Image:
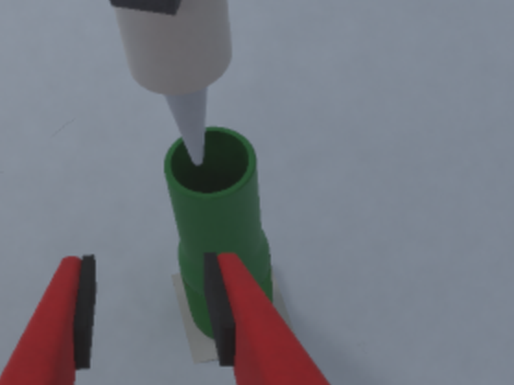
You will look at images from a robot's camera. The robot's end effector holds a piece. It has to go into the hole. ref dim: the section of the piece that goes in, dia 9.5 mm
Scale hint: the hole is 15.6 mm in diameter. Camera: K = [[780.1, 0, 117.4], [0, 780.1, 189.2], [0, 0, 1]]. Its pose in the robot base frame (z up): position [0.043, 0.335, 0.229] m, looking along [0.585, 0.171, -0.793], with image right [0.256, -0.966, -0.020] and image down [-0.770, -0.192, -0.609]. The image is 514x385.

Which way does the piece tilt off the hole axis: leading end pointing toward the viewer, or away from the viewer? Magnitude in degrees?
1° away

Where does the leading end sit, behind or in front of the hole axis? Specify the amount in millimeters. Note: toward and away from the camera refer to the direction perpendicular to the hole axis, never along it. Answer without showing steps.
5.2 mm in front

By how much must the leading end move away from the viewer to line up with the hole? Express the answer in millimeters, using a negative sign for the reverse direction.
5.2

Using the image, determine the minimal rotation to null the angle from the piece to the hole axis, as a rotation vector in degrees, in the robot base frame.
[0, 1, 0]

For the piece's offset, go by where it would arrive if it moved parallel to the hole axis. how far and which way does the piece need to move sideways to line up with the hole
2.2 mm right

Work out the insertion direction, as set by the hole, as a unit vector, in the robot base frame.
[0.07, -0.15, -0.99]

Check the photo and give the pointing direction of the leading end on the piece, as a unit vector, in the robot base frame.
[0.08, -0.15, -0.99]

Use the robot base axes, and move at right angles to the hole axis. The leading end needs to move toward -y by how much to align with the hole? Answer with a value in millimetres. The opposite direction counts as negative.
0.4
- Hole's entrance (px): (209, 161)
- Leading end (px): (197, 160)
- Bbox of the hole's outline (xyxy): [170, 130, 248, 193]
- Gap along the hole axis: 7.5 mm
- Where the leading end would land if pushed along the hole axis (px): (201, 183)
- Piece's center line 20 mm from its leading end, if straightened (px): (185, 88)
